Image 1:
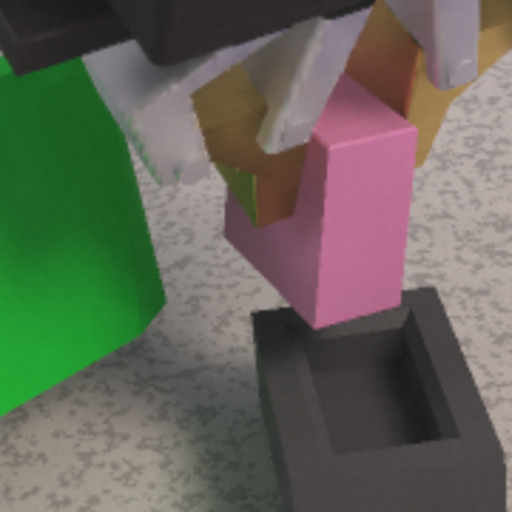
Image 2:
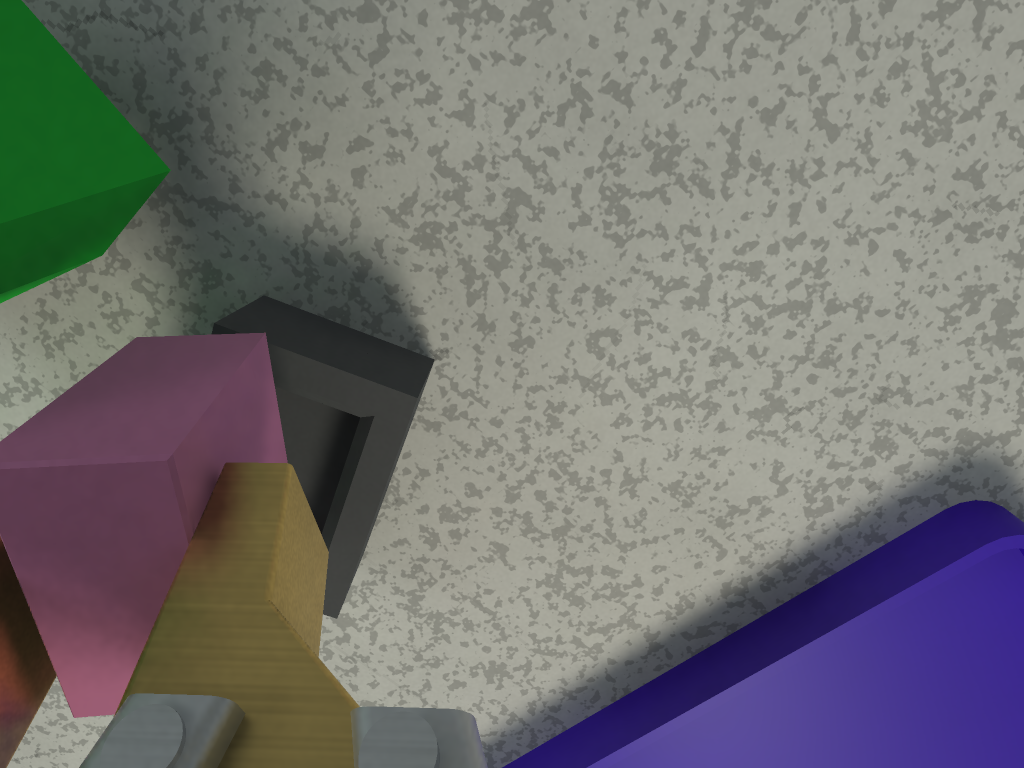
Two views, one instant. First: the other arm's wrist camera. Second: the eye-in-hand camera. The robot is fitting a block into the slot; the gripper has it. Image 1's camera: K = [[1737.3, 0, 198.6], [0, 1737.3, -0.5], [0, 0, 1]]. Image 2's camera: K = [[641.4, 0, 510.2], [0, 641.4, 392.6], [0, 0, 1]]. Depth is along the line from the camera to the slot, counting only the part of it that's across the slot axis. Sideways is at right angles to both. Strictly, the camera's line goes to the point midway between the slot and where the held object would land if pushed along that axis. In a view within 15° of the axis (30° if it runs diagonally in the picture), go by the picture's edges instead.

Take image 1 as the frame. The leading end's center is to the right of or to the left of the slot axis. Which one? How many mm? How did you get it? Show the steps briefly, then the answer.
Leading end at x=309, y=272, slot at x=368, y=377
Gap along the axis ≈ 11.4 mm
Pushed straight in, it lands at x=314, y=336
Its miss has a component of 50.9 px left
Scale that way ≈ 6.82 px/mm
Offset = 50.9 / 6.82 = 7.5 mm
Answer: 7.5 mm left
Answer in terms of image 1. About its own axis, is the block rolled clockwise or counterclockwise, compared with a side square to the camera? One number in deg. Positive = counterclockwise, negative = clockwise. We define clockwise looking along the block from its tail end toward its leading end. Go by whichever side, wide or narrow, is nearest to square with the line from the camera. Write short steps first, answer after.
Across its leading end, its midline runs from x=266, y=283 to x=350, y=261
Square to the camera, that would run from x=260, y=268 to x=357, y=276
So it's rolled about 33° counterclockwise
Answer: 33
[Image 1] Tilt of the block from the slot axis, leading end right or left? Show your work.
Leading end at x=309, y=272
20 mm back along its center line: x=318, y=152
If it were straight, that would be at x=298, y=153
The difference has a component of 19.3 px right
At about 7.02 px/mm, that's 19.3 / 7.02 = 2.7 mm
Its tail end leans asin(2.7 / 20) = 8° that way, so its leading end points left
Answer: left
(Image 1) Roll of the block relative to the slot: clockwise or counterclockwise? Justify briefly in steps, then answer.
Across its leading end, its midline runs from x=266, y=283 to x=350, y=261
Matched to the slot, that would run from x=261, y=273 to x=356, y=271
So it's rolled about 22° counterclockwise
Answer: counterclockwise
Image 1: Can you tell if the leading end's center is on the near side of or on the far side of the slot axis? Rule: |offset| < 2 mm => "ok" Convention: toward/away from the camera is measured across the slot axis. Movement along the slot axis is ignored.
far side
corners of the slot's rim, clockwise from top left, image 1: x=301, y=330, x=400, y=316, x=443, y=429, x=333, y=446
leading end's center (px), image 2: x=224, y=435
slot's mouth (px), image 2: x=281, y=484
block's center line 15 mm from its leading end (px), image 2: x=179, y=504
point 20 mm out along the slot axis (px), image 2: x=220, y=567
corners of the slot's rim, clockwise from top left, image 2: x=251, y=385, x=357, y=422, x=307, y=572, x=211, y=541
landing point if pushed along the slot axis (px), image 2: x=260, y=401
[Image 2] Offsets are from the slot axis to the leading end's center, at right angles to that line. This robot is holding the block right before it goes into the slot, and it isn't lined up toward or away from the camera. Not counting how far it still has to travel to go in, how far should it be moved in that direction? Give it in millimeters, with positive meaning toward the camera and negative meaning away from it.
-8.8 mm
